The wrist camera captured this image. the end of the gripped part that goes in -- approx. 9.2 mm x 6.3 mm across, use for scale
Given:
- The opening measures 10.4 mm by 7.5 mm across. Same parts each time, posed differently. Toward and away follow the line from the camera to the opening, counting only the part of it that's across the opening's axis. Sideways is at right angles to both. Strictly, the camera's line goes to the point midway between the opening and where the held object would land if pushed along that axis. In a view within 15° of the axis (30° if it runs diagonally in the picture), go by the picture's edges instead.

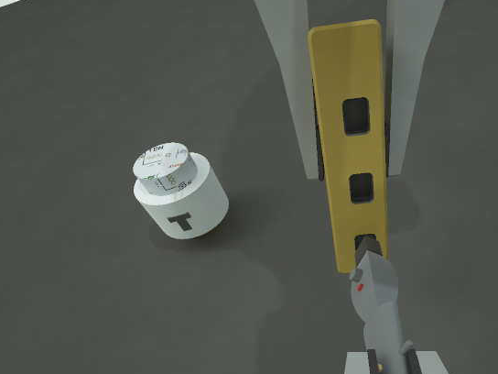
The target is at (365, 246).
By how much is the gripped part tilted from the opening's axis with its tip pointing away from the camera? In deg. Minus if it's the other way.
0
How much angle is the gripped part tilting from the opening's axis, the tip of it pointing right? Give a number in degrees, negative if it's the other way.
0
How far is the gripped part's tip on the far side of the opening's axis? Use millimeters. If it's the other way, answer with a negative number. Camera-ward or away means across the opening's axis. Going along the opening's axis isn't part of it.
-4
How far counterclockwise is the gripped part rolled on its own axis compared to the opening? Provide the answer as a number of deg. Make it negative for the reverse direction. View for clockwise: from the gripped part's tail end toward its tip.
-32

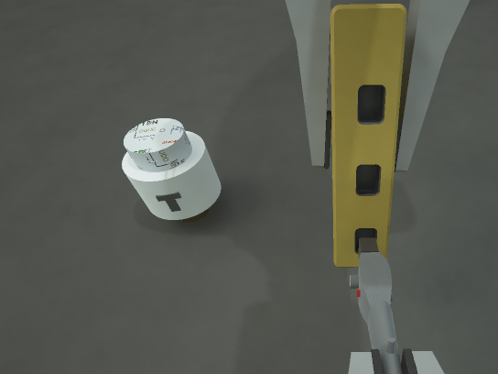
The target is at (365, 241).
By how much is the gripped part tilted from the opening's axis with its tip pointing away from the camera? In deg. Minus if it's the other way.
0
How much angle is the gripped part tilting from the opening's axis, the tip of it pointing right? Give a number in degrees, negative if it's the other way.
0
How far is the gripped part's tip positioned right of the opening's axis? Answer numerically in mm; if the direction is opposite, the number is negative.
0
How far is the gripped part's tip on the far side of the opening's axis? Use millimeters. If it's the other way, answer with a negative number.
0
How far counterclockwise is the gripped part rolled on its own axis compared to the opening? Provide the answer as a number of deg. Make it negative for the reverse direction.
0

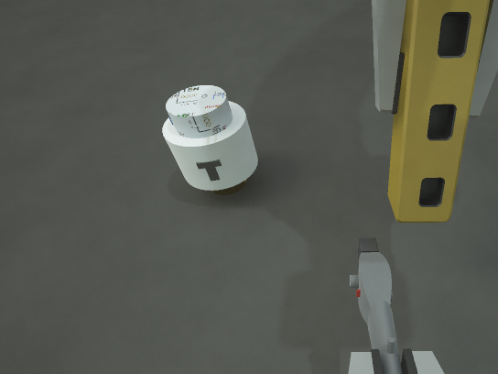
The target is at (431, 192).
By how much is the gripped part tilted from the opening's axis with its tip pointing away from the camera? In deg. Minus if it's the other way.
-1
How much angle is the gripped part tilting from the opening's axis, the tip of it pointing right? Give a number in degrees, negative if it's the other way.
-1
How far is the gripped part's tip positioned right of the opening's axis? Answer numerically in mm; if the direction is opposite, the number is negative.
-29
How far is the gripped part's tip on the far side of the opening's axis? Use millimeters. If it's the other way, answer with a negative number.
8
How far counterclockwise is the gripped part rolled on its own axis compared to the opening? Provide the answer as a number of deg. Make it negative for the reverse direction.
0

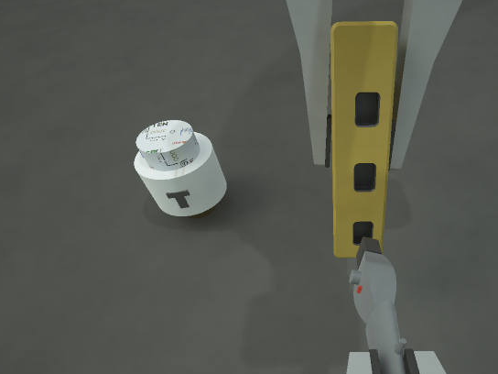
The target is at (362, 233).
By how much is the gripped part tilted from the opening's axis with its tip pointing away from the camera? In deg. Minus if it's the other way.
0
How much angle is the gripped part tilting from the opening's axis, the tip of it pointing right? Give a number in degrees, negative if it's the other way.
0
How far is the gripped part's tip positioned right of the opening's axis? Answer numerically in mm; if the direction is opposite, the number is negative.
1
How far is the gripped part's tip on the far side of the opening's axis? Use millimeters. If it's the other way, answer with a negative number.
-3
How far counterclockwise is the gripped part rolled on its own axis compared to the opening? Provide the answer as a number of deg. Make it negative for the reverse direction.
-16

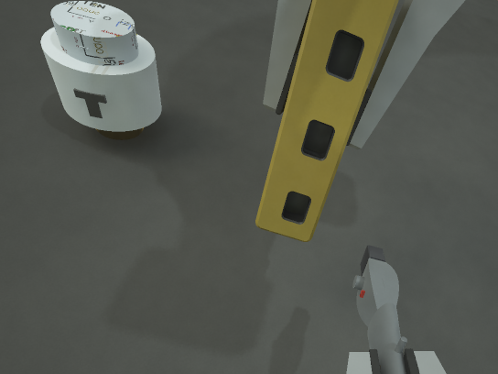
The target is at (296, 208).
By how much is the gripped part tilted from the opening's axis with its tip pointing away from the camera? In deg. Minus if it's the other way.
4
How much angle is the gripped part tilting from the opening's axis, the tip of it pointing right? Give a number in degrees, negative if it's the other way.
2
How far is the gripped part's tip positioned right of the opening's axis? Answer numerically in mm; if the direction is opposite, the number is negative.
27
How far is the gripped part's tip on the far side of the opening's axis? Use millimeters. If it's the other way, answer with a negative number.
21
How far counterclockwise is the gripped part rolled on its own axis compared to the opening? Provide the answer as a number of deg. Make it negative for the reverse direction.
4

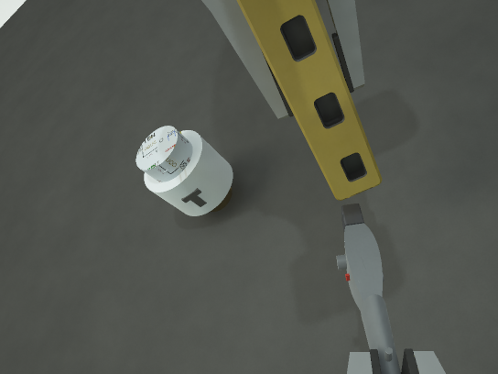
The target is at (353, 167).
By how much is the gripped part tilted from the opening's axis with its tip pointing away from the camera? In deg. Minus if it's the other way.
-7
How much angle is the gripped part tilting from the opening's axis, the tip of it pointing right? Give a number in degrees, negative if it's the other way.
-1
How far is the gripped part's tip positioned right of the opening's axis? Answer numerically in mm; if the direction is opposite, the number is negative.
-5
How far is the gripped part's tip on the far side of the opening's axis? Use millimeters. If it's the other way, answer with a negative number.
1
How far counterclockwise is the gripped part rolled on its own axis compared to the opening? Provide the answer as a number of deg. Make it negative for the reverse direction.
-18

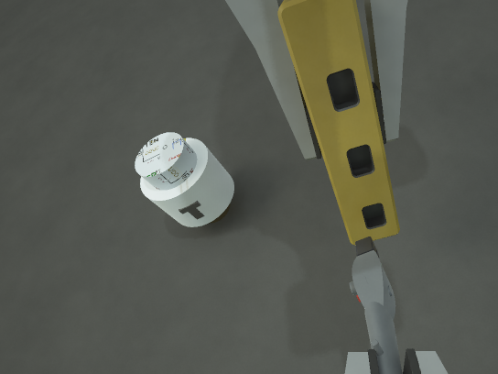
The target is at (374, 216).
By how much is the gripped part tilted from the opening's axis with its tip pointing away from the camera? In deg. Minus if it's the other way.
9
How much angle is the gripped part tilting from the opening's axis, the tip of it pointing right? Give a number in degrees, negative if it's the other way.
1
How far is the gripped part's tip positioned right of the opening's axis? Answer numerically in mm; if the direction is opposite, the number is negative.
-6
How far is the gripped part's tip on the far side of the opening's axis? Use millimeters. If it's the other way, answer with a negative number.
3
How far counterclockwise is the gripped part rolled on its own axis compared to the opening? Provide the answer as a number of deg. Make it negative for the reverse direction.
8

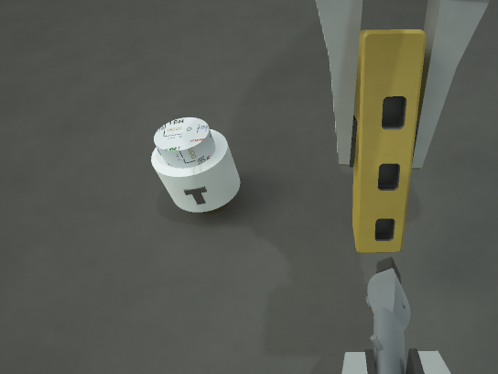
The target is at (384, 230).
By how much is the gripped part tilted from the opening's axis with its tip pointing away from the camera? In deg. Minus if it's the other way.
13
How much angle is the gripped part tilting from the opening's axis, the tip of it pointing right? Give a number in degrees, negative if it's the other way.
6
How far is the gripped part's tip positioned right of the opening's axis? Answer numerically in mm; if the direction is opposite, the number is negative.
-3
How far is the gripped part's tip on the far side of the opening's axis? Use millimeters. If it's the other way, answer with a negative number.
2
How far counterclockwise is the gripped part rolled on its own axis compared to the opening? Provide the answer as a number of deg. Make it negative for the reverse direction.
26
